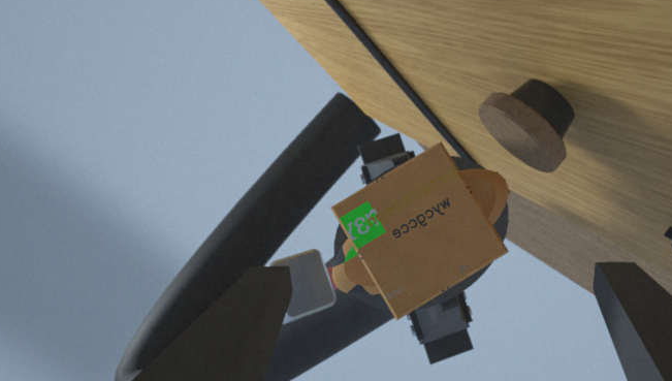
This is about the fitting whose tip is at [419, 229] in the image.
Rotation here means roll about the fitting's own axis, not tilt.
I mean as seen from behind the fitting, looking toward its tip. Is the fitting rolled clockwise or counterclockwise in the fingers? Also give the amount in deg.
12 degrees clockwise
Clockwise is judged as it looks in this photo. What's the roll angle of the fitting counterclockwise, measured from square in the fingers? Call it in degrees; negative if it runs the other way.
12
